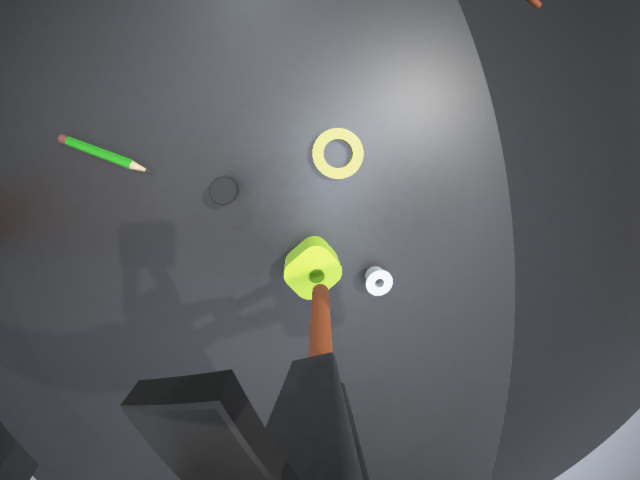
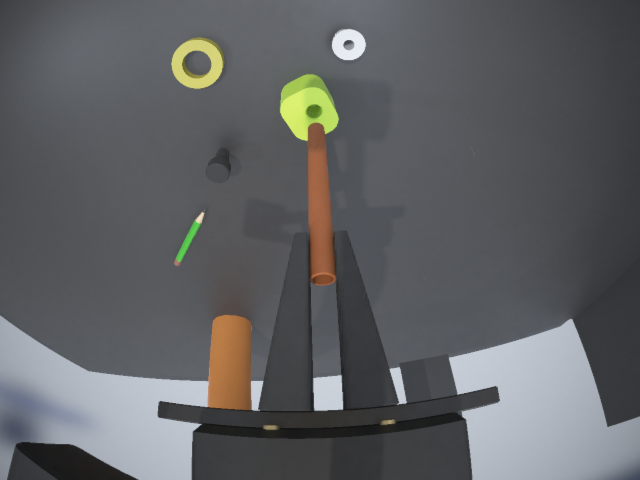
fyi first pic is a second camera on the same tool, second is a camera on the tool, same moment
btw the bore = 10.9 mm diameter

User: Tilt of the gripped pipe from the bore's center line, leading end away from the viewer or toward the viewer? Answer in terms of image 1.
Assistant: away
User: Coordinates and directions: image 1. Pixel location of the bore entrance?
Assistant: (316, 277)
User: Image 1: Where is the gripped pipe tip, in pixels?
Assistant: (320, 291)
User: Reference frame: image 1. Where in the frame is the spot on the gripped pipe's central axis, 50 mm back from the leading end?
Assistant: (320, 332)
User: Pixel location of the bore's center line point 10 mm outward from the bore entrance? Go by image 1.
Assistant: (317, 282)
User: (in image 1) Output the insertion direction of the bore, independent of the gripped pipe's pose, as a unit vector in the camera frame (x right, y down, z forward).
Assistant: [-0.07, -0.27, 0.96]
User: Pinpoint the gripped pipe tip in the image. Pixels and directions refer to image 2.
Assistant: (316, 129)
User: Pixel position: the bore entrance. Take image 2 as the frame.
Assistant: (314, 112)
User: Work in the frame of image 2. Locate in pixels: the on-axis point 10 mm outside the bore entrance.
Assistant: (315, 118)
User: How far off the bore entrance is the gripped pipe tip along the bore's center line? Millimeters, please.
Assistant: 26 mm
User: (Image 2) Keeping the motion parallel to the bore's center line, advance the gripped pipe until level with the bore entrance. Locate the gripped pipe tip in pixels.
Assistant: (313, 111)
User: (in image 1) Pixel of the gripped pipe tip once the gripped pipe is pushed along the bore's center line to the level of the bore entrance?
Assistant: (317, 275)
